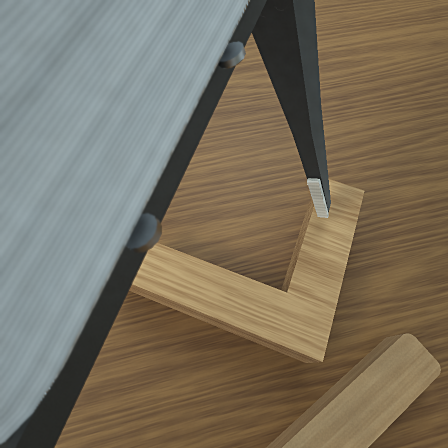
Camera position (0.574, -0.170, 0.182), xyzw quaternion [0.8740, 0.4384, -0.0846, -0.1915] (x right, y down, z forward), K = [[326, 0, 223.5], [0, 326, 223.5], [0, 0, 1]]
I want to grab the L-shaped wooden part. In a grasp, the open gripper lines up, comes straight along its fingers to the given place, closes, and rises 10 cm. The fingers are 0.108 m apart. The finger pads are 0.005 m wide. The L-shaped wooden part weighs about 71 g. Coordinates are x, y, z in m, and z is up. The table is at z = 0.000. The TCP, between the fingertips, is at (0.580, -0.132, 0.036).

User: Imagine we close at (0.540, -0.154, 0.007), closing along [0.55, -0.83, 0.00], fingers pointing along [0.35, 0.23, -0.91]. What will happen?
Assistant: It's held firmly, and lifts cleanly.
